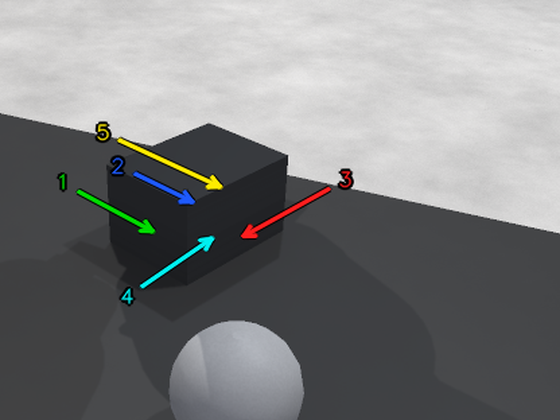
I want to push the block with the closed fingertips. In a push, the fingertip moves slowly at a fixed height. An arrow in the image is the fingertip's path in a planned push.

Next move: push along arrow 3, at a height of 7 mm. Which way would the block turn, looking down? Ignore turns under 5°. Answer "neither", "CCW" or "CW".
CW
